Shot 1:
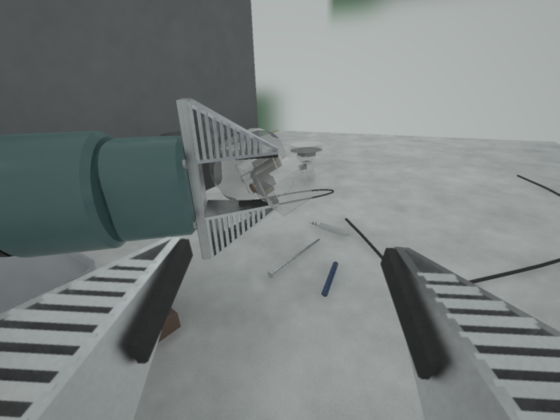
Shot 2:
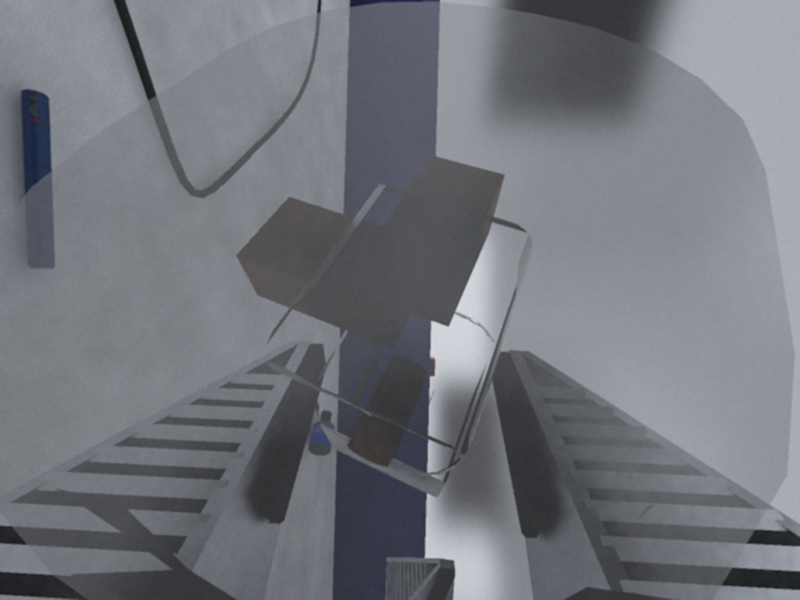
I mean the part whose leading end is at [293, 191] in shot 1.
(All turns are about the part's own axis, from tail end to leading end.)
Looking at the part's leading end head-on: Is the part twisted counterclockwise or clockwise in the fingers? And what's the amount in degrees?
Counterclockwise, 21°

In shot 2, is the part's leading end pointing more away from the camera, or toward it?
Away
